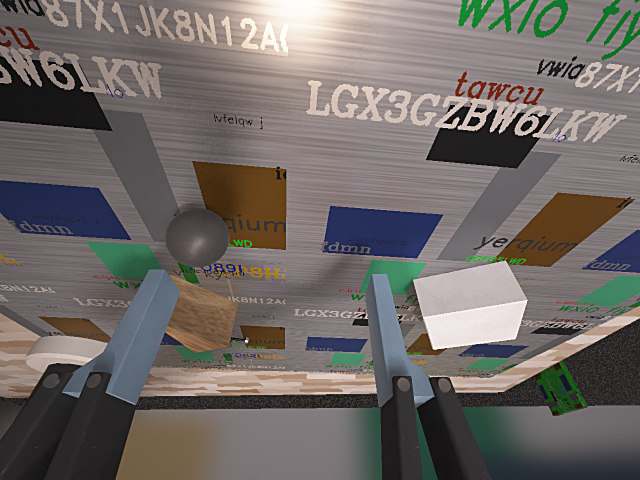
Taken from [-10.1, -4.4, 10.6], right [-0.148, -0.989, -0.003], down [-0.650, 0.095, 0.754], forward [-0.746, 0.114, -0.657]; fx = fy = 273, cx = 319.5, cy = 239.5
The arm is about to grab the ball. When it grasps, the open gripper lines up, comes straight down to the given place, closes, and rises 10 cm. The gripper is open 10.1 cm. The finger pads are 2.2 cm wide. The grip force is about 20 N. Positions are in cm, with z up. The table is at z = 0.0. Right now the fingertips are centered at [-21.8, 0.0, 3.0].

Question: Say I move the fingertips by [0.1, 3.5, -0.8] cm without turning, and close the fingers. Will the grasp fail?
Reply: Yes

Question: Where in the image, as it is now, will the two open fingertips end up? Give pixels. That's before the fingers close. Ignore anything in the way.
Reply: [119, 273] and [303, 277]

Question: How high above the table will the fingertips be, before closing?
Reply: 2.2 cm

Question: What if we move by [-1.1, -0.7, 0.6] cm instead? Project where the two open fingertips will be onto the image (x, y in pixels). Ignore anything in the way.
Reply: [193, 301] and [383, 304]
